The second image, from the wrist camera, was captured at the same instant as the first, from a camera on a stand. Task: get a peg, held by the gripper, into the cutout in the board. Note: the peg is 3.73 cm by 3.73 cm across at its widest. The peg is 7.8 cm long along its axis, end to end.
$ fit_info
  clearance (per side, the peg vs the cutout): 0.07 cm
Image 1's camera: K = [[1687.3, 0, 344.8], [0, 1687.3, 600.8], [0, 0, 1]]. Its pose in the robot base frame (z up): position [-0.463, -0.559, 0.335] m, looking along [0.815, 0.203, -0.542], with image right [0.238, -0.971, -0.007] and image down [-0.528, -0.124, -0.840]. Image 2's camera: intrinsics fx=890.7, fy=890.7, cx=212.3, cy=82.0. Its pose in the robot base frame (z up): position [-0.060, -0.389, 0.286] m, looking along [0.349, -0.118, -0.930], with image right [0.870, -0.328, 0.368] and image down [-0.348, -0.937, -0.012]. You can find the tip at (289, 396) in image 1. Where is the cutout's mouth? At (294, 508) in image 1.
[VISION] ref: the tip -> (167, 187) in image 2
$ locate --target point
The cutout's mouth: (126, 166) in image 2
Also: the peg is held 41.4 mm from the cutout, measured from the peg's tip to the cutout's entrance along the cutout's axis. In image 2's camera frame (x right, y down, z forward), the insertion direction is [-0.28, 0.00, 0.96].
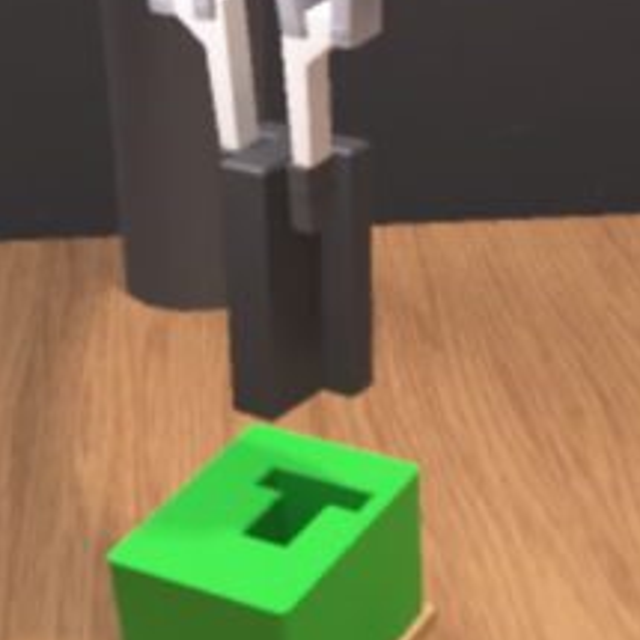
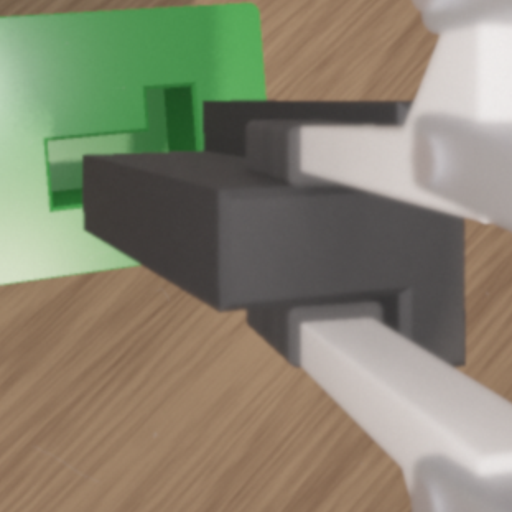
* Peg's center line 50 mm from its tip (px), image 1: (284, 241)
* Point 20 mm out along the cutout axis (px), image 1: (289, 455)
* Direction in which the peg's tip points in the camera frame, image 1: [0.01, 0.84, 0.54]
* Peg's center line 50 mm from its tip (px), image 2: (265, 216)
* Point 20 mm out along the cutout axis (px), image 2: (141, 173)
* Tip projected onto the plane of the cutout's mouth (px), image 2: (130, 170)
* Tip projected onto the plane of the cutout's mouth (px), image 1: (298, 507)
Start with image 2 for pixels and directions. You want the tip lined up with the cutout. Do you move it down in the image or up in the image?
Up
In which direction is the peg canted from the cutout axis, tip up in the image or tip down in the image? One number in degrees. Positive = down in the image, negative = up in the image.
1
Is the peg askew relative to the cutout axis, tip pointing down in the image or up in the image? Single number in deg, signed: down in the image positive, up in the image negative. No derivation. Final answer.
1
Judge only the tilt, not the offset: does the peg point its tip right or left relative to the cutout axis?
Left
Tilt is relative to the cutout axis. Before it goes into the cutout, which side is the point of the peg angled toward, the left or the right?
It's angled toward the left.
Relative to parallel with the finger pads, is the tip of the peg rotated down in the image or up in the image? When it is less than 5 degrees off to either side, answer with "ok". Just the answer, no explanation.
ok
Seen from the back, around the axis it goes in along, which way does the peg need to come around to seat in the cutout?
Counterclockwise
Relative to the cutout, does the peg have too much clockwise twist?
Yes.
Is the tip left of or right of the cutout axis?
Right
